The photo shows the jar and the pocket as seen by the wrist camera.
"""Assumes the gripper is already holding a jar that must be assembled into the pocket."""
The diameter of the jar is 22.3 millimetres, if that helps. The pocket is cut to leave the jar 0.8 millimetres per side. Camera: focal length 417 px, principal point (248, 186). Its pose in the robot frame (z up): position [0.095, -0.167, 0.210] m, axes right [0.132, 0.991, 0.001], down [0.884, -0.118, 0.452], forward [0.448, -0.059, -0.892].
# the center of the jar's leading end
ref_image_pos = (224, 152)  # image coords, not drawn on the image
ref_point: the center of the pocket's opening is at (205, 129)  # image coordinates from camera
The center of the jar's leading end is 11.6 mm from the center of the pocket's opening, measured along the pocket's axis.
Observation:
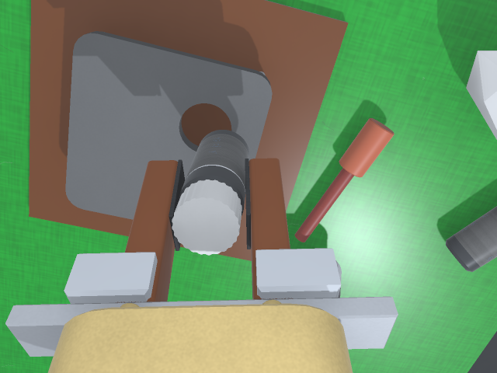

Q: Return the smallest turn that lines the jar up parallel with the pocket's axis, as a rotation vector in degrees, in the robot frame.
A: [-3, 0, 0]
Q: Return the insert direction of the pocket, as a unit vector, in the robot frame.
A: [0.00, 0.00, -1.00]
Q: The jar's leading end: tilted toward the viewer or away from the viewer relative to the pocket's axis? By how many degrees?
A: Toward, 1°
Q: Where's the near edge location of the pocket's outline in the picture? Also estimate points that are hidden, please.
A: (210, 103)
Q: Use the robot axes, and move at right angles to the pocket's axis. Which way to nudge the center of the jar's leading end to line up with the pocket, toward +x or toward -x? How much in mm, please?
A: -x, 7.7 mm
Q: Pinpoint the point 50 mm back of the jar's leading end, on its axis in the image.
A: (209, 210)
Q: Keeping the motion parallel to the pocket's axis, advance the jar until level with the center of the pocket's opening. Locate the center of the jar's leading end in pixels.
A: (225, 142)
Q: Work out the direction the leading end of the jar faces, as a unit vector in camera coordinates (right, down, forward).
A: [0.04, -0.46, 0.89]
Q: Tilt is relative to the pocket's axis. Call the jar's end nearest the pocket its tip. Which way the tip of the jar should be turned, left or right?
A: It should be turned to the left.
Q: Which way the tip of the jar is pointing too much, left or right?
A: It points too much to the right.
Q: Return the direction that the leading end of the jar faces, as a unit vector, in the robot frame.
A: [0.00, 0.05, -1.00]
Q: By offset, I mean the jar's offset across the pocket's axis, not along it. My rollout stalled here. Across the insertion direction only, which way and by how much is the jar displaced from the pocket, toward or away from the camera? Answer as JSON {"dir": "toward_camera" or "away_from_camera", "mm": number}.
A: {"dir": "away_from_camera", "mm": 4.5}
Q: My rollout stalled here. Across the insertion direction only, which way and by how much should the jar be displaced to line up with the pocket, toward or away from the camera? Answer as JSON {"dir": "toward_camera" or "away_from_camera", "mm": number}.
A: {"dir": "toward_camera", "mm": 4.5}
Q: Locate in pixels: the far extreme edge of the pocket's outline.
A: (200, 152)
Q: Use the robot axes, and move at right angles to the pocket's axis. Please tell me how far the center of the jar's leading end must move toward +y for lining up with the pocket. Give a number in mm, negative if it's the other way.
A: -8.0
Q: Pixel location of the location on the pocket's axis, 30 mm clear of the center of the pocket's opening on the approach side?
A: (198, 154)
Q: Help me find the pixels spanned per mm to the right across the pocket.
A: 2.2
